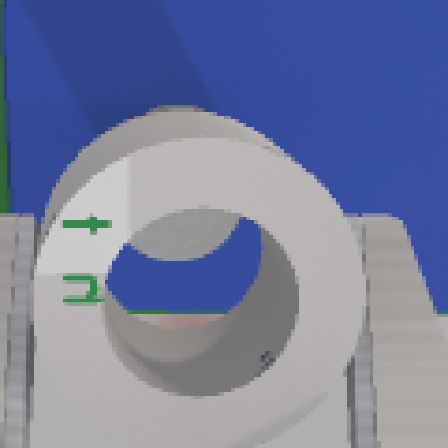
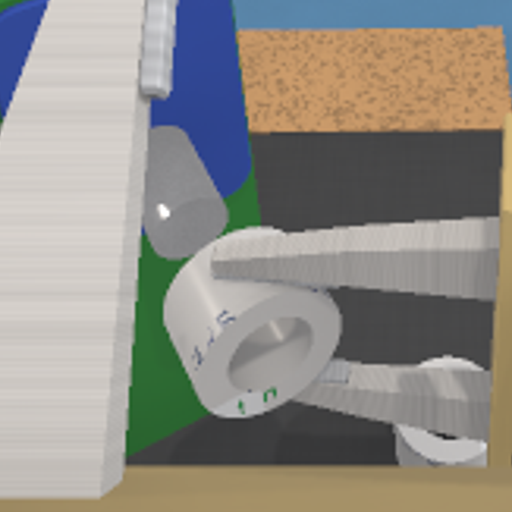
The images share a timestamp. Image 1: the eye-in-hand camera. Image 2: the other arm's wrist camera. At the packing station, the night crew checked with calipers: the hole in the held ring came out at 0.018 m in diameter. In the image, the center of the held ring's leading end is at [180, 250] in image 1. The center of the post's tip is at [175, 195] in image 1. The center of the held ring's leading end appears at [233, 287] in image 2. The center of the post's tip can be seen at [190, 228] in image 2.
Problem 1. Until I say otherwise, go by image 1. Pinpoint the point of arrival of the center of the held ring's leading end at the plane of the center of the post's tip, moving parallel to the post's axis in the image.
[182, 211]

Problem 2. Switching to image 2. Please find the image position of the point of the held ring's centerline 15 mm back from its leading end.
[263, 339]

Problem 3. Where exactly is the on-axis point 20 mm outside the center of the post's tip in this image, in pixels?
[226, 298]

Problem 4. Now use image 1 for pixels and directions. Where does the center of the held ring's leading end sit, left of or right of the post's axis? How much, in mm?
right, 0.8 mm

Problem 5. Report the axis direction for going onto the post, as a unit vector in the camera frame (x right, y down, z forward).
[0.00, -0.27, 0.96]

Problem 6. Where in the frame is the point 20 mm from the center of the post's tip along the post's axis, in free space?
[172, 233]

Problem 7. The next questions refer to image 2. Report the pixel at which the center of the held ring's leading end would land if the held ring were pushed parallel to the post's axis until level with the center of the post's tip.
[199, 221]

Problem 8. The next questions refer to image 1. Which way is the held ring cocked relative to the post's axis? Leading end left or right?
left

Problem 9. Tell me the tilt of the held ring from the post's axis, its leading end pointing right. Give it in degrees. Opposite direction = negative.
-6

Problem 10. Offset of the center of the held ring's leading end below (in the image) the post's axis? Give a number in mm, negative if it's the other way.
2.2

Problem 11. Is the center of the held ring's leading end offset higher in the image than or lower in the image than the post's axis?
lower

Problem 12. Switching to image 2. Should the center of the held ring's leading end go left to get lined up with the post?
yes
